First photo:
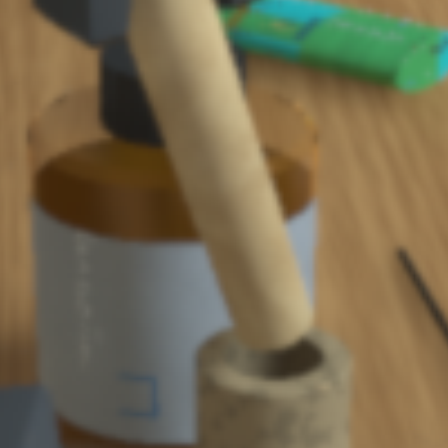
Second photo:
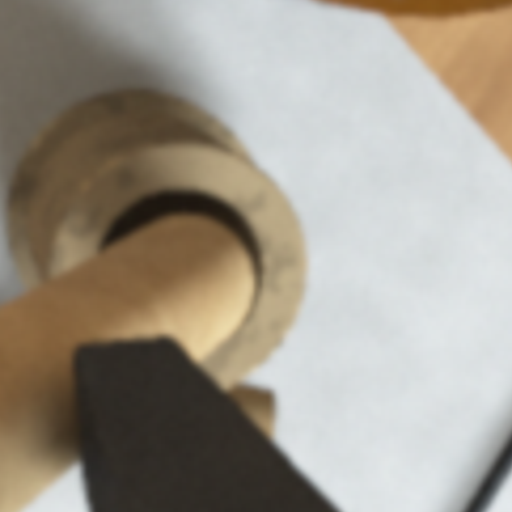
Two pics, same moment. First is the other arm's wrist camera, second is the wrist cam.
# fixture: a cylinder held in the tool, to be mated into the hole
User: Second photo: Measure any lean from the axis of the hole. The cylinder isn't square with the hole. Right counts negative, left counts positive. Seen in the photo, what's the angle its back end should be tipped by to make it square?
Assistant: -21°
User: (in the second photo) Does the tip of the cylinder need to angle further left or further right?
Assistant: Further left
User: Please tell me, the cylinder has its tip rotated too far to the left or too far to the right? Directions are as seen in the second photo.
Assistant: Too far to the right.
